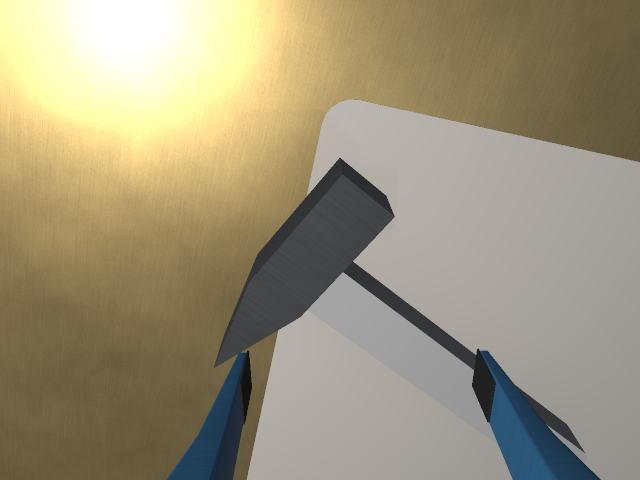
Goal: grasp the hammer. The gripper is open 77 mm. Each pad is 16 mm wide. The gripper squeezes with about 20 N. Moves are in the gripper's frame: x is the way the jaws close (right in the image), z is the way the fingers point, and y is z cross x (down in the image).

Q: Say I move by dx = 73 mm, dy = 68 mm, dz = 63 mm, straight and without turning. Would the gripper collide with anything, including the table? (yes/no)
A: no

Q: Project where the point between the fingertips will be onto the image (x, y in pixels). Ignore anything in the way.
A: (490, 396)

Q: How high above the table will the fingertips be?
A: 36 mm
